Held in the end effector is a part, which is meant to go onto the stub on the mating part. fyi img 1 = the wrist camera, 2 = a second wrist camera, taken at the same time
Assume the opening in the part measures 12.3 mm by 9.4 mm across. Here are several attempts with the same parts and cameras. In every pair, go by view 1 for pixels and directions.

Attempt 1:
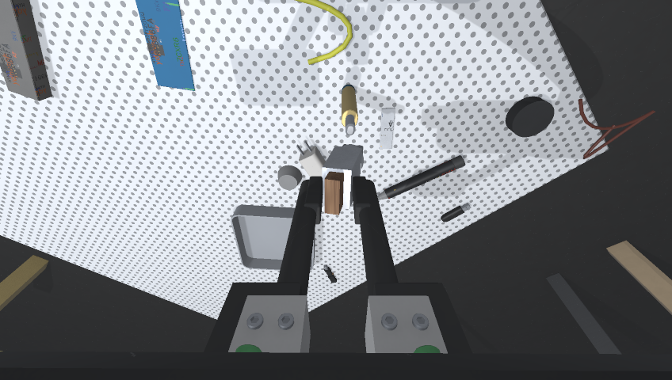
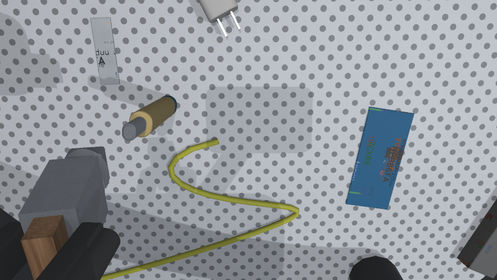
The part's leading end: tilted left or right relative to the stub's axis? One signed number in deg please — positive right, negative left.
11
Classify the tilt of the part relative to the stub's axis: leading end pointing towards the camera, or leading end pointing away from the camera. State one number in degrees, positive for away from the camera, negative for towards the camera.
11
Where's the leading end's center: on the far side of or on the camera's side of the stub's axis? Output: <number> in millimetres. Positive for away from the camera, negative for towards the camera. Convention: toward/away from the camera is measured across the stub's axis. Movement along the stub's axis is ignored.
-3
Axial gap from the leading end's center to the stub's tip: 51 mm

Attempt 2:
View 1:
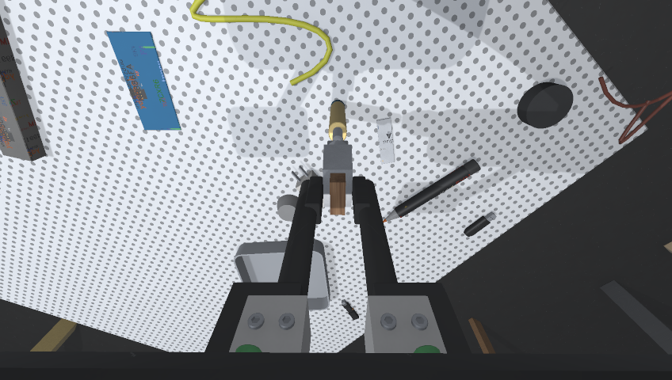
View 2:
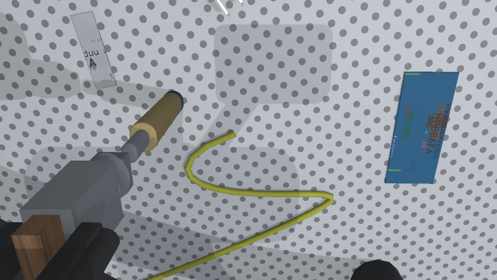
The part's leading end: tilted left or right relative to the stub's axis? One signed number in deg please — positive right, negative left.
0
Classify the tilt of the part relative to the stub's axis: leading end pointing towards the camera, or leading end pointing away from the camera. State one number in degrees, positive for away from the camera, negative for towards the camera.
0
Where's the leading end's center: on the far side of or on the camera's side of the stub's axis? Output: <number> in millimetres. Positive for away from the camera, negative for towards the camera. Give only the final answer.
0
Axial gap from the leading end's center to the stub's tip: 17 mm

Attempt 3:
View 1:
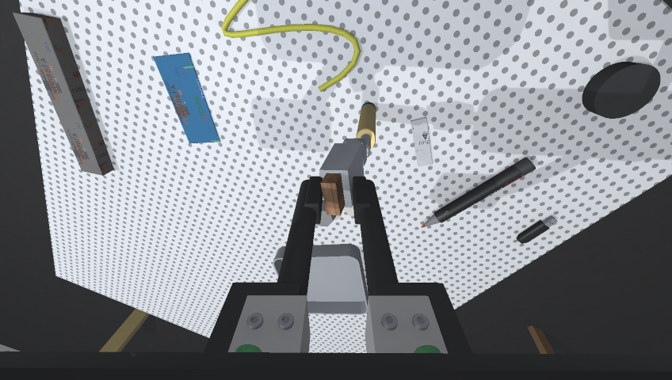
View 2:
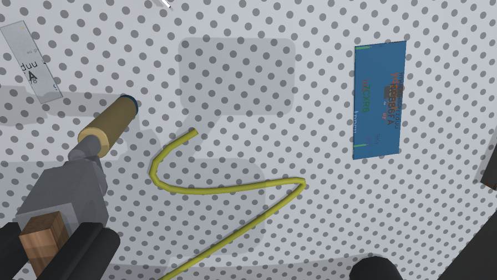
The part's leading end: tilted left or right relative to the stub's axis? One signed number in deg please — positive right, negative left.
8
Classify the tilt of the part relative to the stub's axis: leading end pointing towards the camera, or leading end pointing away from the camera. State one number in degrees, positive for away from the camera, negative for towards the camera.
-2
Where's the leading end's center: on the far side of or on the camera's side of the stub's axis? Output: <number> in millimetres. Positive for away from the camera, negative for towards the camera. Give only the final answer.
-4
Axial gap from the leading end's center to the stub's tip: 7 mm

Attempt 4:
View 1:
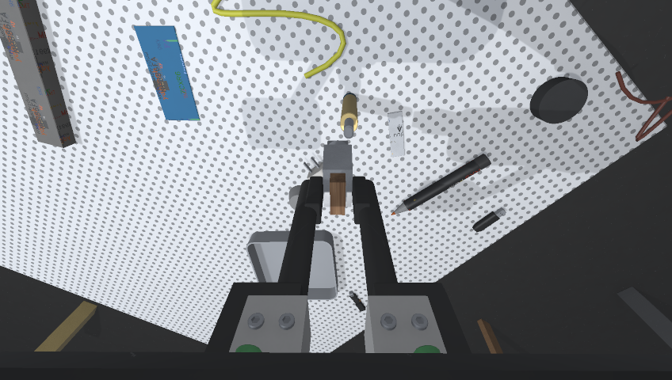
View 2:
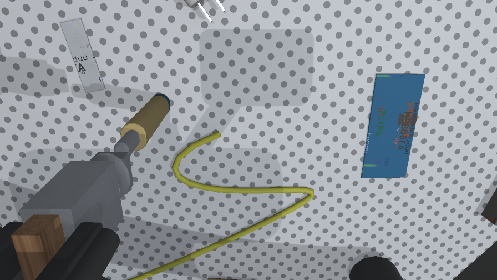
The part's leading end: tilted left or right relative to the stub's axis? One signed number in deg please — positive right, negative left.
-3
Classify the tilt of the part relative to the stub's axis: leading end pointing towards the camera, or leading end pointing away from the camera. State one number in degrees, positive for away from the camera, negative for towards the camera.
1
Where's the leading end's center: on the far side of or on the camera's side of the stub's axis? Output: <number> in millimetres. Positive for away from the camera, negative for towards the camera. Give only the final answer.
4
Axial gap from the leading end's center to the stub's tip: 30 mm
